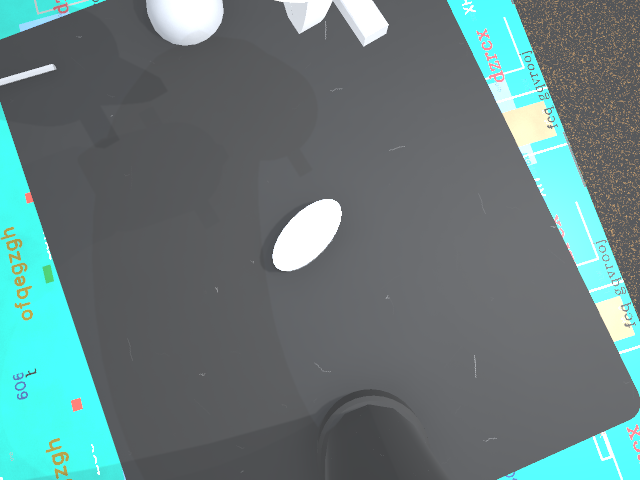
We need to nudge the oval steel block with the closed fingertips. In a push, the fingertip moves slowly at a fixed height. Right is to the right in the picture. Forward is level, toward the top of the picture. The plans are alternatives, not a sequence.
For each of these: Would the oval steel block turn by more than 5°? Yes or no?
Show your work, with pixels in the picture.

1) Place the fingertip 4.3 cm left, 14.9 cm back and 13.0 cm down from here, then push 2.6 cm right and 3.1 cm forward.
Center of mass: (307, 235)
Path: (260, 290) to (291, 254)
The line of the push goes through the center of mass.
That leaves almost no lever to turn it.
Answer: No

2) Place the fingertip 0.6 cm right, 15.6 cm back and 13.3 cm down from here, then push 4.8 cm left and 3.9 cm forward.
Center of mass: (307, 235)
Path: (317, 298) to (262, 254)
Looking along the push, its line passes 3.7 cm left of the center of mass.
Pushing on the left turns it clockwise.
Answer: Yes

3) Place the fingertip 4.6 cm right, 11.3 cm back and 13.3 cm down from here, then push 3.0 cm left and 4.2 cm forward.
Center of mass: (307, 235)
Path: (363, 249) to (328, 202)
Looking along the push, its line passes 3.2 cm right of the center of mass.
Pushing on the right turns it counterclockwise.
Answer: Yes

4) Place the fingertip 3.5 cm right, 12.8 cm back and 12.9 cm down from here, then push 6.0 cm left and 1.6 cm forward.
Center of mass: (307, 235)
Path: (351, 266) to (281, 248)
Looking along the push, its line passes 1.6 cm left of the center of mass.
Pushing on the left turns it clockwise.
Answer: Yes

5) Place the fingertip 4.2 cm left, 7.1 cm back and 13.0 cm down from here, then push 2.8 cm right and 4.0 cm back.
Center of mass: (307, 235)
Path: (262, 201) to (294, 247)
Looking along the push, its line passes 1.5 cm right of the center of mass.
Pushing on the right turns it counterclockwise.
Answer: Yes

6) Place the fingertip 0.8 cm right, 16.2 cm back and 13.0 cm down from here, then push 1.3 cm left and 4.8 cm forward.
Center of mass: (307, 235)
Path: (319, 306) to (305, 250)
Looking along the push, its line passes 0.5 cm left of the center of mass.
Pushing on the left turns it clockwise.
Answer: Yes
